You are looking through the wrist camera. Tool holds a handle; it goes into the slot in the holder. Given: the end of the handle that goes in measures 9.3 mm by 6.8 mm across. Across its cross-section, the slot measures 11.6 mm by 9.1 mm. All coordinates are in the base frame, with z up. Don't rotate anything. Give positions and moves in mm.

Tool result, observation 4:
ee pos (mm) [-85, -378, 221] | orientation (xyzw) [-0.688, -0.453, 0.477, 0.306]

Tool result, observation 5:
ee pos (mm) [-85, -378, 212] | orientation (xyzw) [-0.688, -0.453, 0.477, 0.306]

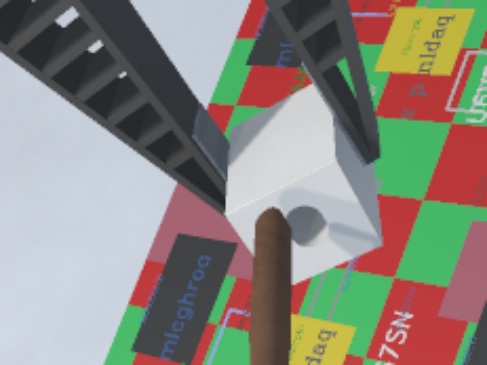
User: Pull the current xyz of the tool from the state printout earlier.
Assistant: [-85, -378, 212]
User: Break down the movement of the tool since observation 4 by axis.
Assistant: [0, 0, -9]
